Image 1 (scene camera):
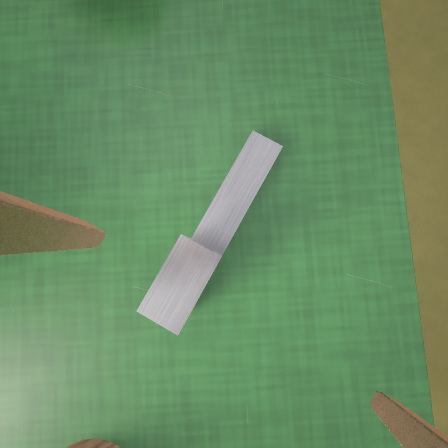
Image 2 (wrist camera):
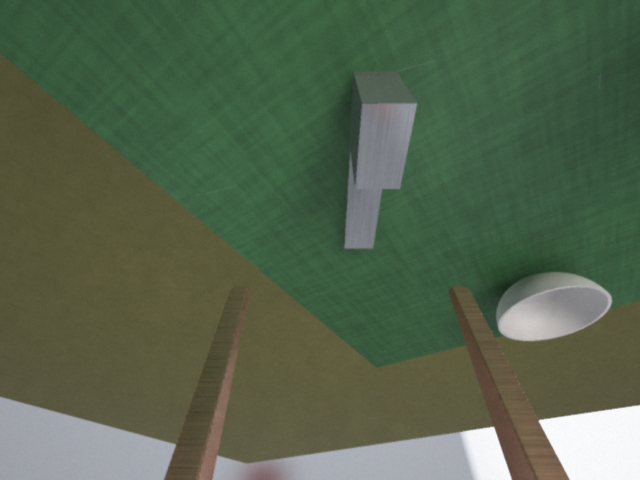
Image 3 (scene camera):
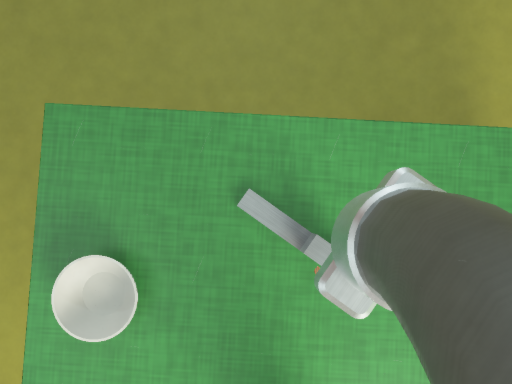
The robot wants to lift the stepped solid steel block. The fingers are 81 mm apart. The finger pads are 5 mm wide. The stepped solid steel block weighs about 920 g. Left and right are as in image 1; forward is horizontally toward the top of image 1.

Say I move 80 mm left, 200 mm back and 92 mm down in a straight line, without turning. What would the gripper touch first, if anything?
Nothing
